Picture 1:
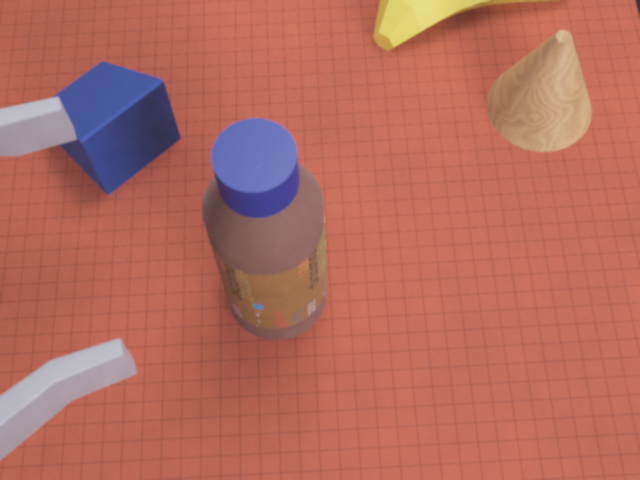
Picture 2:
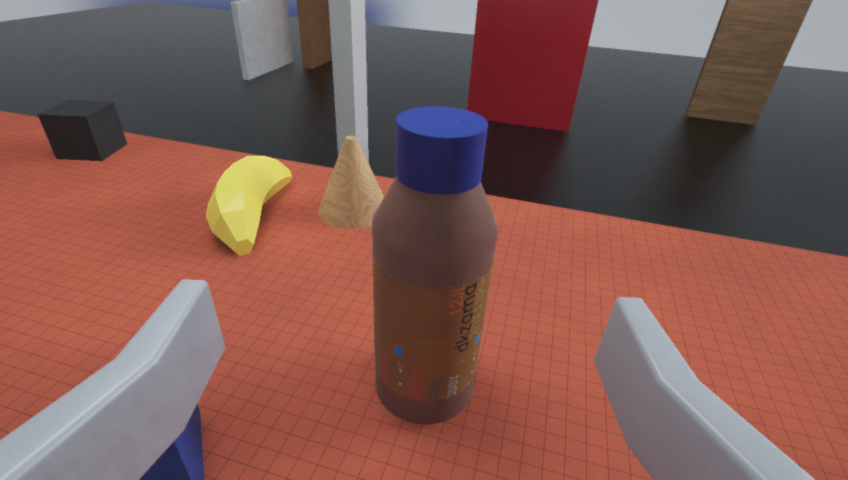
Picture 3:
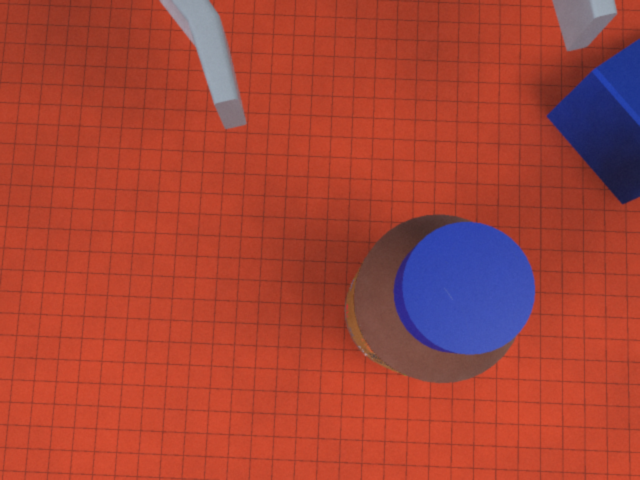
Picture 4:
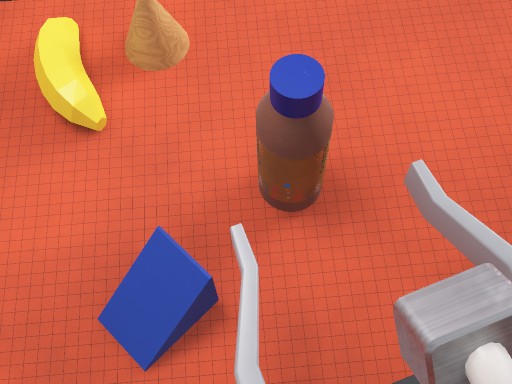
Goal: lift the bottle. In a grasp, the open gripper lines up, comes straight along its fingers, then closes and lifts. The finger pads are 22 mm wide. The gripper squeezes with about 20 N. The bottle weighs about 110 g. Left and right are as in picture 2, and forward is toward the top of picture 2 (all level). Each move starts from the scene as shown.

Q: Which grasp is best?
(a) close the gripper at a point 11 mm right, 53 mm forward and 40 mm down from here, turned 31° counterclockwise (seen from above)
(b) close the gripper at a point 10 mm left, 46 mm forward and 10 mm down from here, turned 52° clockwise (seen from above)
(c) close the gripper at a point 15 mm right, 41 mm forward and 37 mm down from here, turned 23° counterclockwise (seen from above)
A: (a)

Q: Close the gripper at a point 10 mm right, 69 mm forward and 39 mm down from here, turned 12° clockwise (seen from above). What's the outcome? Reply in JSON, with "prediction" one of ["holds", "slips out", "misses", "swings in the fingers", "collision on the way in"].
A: {"prediction": "collision on the way in"}

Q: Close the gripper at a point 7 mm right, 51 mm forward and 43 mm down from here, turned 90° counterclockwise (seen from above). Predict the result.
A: It's held firmly, and lifts cleanly.

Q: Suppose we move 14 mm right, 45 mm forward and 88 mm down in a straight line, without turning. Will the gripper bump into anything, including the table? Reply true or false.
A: true

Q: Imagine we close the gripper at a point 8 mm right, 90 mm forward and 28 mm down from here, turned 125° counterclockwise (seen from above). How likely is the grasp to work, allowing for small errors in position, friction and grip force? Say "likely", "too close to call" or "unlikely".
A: unlikely

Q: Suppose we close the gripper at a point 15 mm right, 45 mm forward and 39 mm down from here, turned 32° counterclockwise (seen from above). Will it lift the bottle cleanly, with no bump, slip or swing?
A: No
